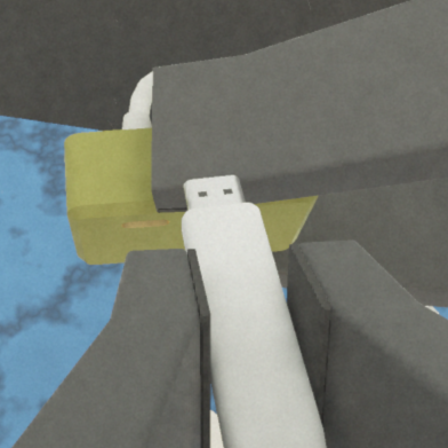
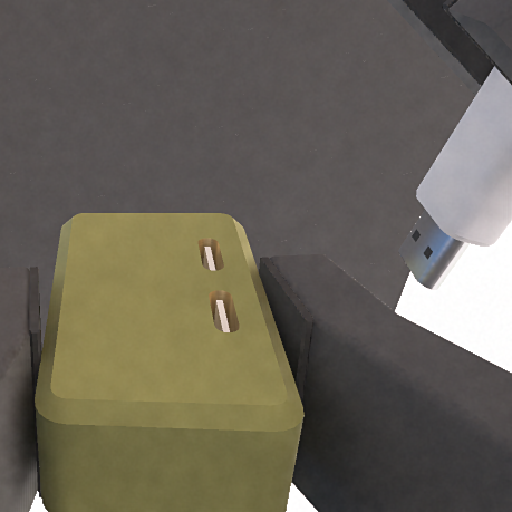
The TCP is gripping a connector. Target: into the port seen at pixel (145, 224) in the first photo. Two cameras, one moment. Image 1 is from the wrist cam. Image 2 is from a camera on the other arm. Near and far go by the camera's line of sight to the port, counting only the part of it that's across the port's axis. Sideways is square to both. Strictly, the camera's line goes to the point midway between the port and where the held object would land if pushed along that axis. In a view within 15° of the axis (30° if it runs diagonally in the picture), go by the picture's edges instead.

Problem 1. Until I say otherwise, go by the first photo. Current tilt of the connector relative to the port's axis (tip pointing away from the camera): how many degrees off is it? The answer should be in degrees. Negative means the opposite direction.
17
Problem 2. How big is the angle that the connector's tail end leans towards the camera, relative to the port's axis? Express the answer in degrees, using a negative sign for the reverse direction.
17
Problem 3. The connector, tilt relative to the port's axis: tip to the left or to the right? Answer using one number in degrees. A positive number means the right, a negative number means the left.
-3
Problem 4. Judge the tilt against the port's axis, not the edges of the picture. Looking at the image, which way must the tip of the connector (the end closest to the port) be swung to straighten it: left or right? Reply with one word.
right
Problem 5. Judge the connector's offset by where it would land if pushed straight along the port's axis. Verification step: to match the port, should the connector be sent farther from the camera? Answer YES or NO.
YES
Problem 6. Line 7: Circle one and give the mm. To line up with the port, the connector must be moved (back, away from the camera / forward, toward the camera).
Back, away from the camera, 21.0 mm
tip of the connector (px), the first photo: (211, 182)
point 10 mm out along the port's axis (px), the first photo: (150, 277)
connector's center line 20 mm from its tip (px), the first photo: (237, 293)
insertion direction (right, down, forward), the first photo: [-0.07, -0.92, 0.39]
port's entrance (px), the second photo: (210, 253)
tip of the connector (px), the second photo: (416, 270)
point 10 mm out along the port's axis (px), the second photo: (216, 184)
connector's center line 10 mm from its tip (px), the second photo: (466, 196)
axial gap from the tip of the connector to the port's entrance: 0.35 cm
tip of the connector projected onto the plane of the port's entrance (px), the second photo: (410, 295)
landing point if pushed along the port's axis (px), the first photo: (208, 161)
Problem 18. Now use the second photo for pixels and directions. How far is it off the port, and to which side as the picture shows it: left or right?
23.7 mm to the right
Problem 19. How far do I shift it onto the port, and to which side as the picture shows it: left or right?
23.7 mm to the left
